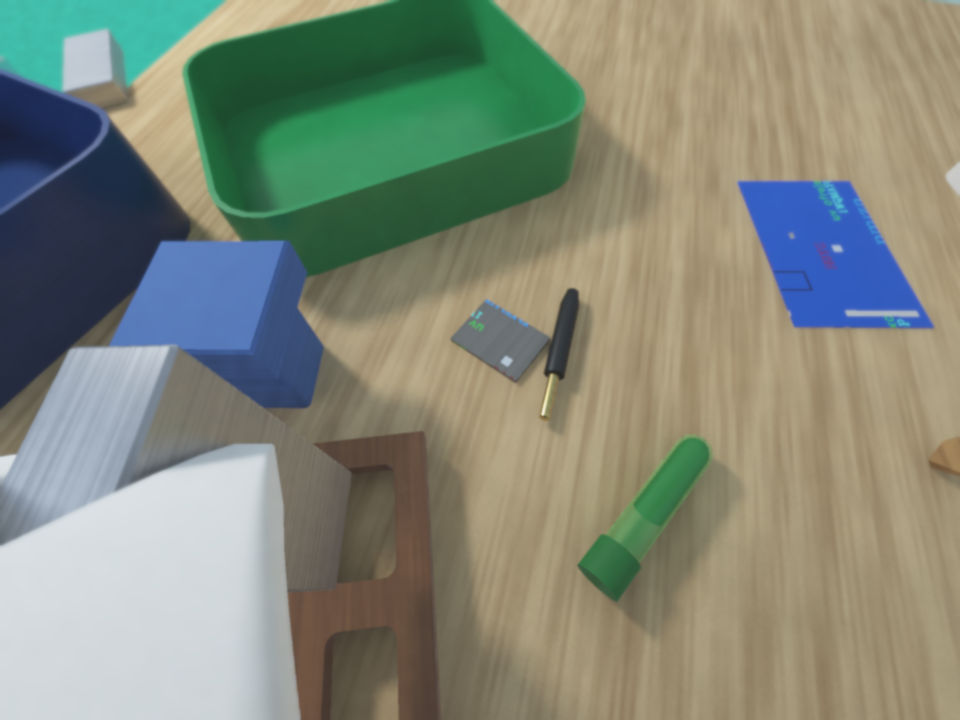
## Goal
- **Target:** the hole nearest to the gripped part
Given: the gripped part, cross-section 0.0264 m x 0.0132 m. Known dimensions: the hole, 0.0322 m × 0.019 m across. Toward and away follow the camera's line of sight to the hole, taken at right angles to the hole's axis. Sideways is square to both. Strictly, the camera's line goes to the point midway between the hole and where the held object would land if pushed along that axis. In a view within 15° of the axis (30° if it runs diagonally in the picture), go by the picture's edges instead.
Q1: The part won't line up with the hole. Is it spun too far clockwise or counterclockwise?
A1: It's spun 6° too far clockwise.
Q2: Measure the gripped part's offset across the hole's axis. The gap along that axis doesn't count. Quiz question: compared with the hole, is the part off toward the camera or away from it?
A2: Away from it
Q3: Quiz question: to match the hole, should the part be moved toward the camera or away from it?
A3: Toward it
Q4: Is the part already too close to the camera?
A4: No
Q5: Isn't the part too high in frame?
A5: No
